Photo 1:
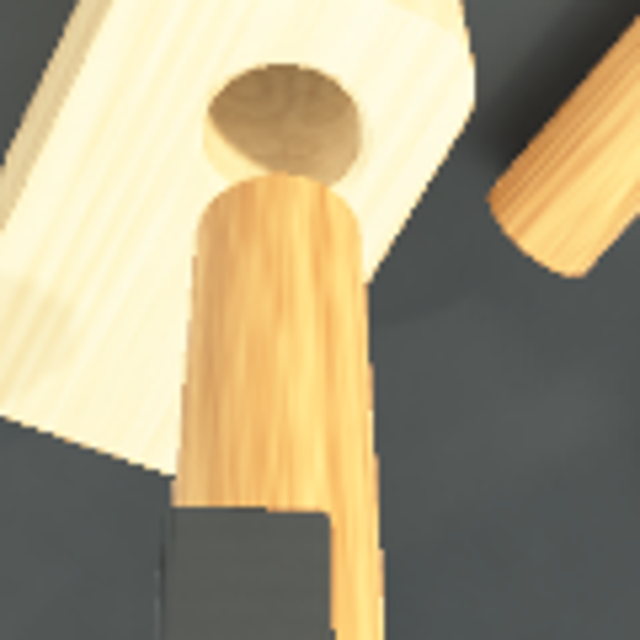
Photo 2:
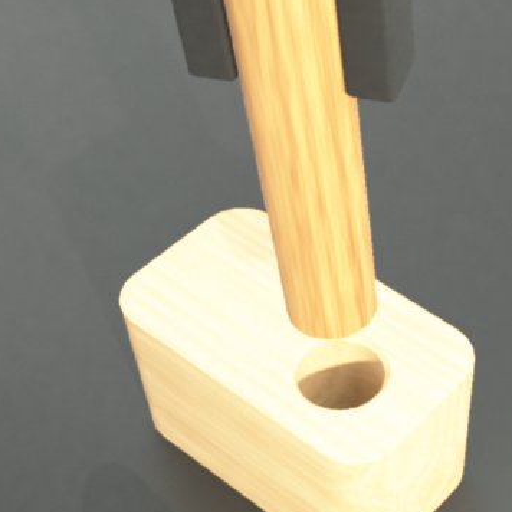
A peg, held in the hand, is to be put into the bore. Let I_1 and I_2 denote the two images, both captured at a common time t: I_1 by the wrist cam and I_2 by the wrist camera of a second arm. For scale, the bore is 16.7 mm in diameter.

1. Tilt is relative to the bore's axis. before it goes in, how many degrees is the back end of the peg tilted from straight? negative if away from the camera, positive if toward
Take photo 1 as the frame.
-4°

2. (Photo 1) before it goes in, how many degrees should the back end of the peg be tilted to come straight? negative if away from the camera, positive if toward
+4°

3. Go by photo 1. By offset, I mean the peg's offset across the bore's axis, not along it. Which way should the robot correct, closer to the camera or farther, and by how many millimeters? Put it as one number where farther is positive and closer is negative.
-0.9 mm

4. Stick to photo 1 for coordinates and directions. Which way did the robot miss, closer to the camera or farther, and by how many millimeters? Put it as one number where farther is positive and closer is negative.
+0.9 mm
